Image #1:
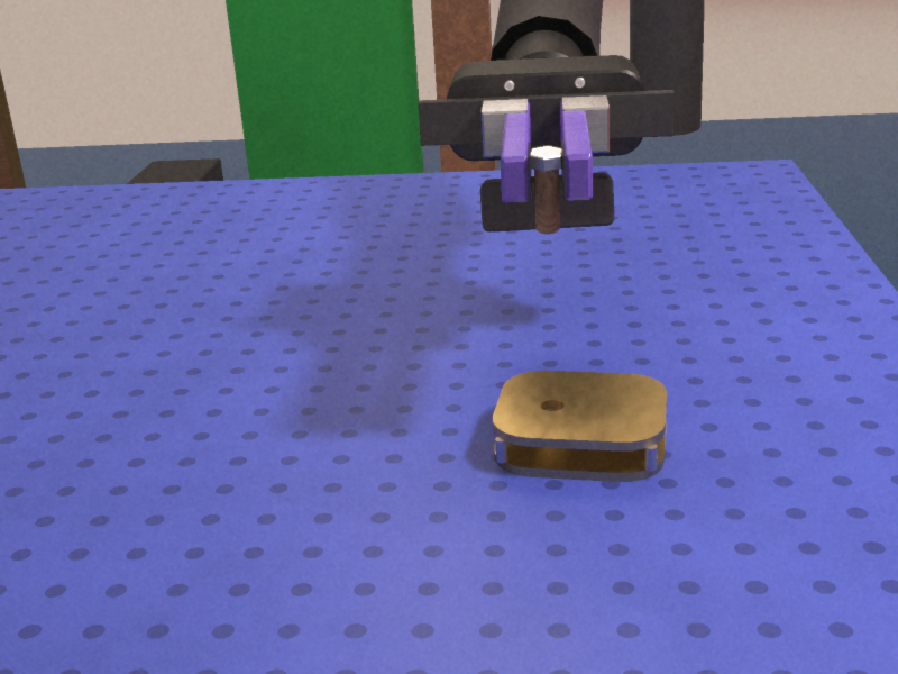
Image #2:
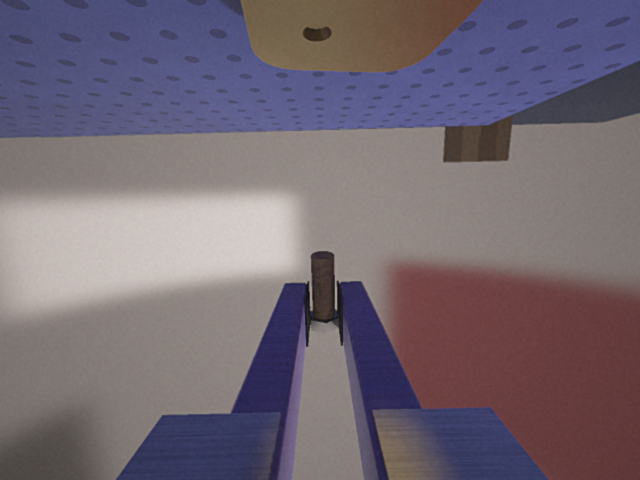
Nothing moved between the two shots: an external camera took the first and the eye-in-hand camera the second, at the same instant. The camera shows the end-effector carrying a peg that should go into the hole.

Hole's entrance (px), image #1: [552, 405]
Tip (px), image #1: [548, 229]
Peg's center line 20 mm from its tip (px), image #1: [546, 184]
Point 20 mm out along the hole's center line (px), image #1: [551, 365]
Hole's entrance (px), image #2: [317, 33]
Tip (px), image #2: [322, 254]
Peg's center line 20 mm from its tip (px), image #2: [323, 297]
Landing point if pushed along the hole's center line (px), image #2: [317, 32]
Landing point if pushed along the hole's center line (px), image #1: [551, 404]

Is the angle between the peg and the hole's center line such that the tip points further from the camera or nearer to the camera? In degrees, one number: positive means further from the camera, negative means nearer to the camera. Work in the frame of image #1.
5.4

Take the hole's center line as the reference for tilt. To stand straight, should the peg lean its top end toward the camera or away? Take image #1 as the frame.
away
